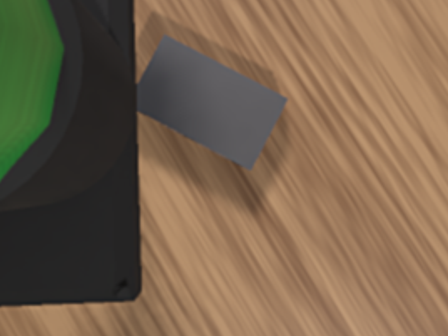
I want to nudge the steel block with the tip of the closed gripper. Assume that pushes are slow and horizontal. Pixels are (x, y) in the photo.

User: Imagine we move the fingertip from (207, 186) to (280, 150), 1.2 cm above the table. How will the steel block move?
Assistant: It slides, and turns counterclockwise by about 25° (seen from above).
